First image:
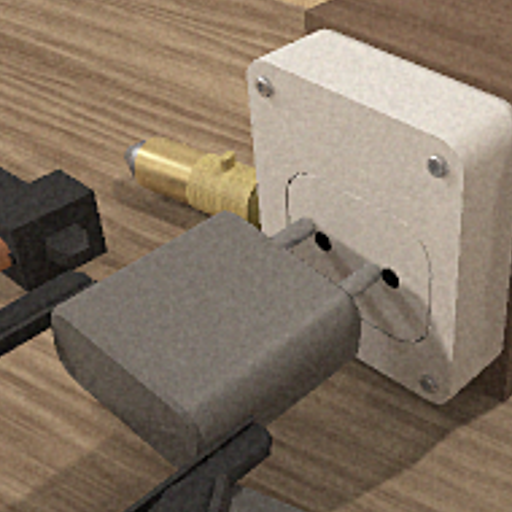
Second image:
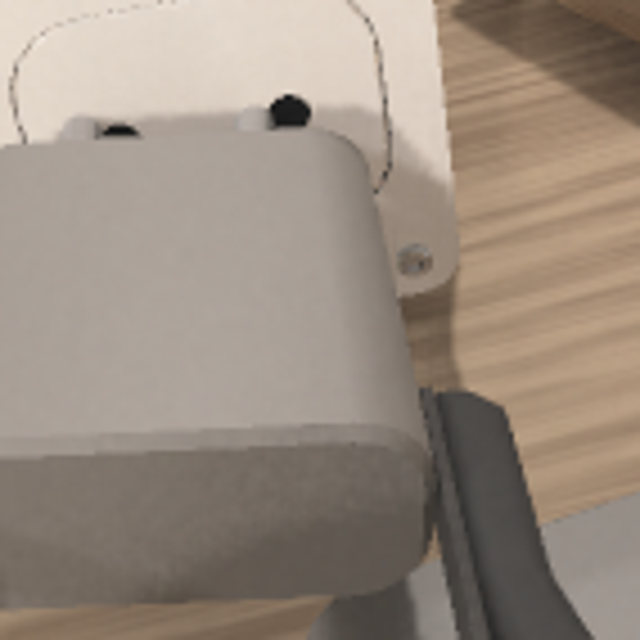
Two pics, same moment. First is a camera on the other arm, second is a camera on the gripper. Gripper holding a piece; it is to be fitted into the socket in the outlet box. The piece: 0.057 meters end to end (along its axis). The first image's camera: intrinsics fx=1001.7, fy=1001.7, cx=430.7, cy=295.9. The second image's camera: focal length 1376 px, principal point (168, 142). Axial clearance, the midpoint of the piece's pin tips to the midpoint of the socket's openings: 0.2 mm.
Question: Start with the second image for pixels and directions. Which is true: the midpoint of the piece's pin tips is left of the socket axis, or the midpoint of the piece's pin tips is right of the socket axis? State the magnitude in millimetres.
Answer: Left, 4.1 mm
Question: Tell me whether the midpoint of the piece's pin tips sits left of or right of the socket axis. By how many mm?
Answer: Left, 4.1 mm
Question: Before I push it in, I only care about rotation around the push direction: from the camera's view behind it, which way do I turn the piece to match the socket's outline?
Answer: Counterclockwise
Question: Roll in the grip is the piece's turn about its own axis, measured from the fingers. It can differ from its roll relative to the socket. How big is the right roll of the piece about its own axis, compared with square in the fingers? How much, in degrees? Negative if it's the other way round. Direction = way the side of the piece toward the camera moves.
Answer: -3
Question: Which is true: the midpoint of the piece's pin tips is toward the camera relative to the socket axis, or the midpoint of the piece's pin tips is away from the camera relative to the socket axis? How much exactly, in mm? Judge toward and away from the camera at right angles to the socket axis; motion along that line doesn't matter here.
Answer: Toward, 0.6 mm
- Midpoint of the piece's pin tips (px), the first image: (341, 247)
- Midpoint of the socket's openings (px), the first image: (355, 259)
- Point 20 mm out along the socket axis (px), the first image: (287, 306)
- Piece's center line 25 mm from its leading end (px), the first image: (254, 305)
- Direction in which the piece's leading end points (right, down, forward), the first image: [0.62, -0.49, 0.61]
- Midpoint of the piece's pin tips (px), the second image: (167, 124)
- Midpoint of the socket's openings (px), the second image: (204, 128)
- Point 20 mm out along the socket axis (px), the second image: (208, 238)
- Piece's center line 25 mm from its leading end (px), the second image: (168, 267)
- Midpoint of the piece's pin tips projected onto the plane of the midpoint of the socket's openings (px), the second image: (167, 123)
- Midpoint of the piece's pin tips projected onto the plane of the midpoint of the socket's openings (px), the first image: (342, 246)
